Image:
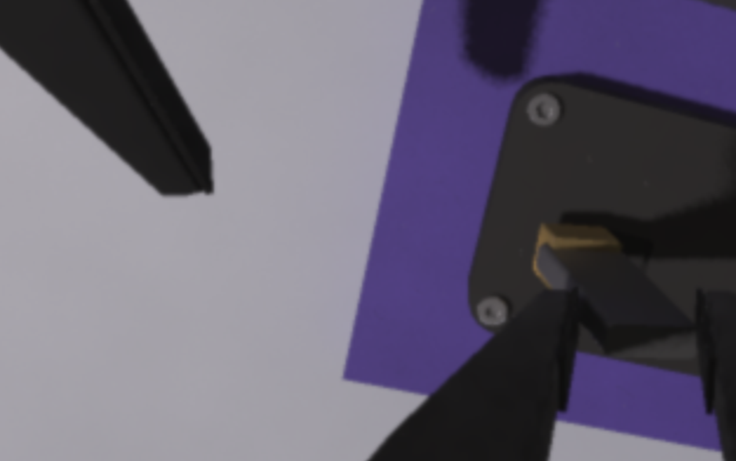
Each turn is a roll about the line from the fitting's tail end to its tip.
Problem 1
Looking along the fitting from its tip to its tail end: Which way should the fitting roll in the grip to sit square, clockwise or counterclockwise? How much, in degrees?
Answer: Clockwise, 13°
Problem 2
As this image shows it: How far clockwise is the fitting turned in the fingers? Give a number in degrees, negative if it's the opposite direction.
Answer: 13
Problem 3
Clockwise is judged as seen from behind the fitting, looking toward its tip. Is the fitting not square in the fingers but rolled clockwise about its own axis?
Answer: Yes
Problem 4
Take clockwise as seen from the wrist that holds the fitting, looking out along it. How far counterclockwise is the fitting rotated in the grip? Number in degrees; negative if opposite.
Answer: -13
